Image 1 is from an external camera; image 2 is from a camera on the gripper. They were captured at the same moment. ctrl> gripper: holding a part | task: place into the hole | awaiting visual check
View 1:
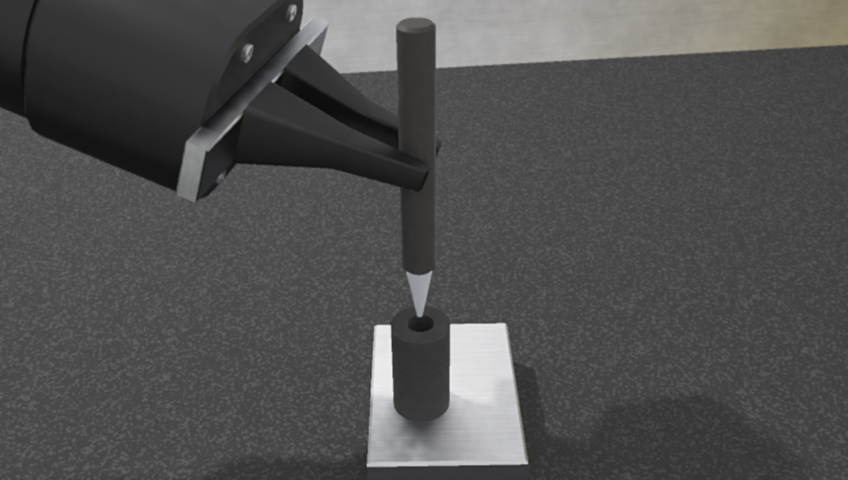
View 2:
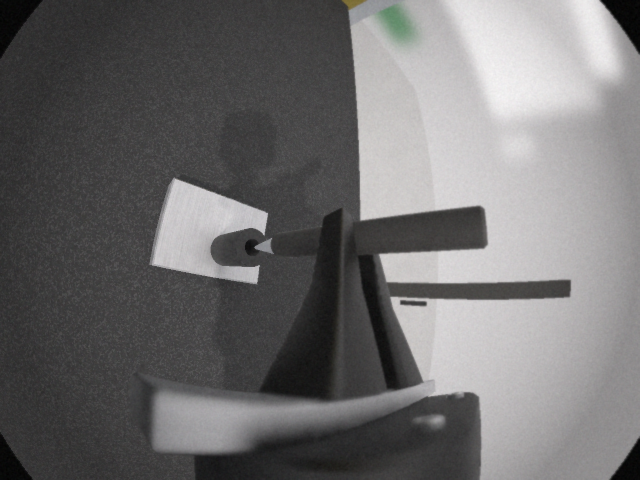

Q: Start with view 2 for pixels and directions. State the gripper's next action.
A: It's lined up and straight, so slide it straight in.
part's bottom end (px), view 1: (419, 315)
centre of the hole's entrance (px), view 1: (420, 323)
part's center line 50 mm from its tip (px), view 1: (418, 182)
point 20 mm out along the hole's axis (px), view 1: (419, 274)
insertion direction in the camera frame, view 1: [0.01, 0.84, 0.55]
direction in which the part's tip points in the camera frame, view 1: [0.01, 0.84, 0.55]
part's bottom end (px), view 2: (256, 247)
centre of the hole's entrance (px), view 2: (252, 247)
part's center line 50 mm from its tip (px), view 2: (334, 240)
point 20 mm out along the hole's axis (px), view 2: (275, 245)
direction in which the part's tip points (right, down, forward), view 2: [-0.74, 0.06, 0.67]
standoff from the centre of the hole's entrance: 4 mm
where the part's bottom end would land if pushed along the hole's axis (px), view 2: (252, 247)
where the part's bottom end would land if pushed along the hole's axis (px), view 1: (419, 323)
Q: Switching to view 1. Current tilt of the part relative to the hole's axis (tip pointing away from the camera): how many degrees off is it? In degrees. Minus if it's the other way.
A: 0
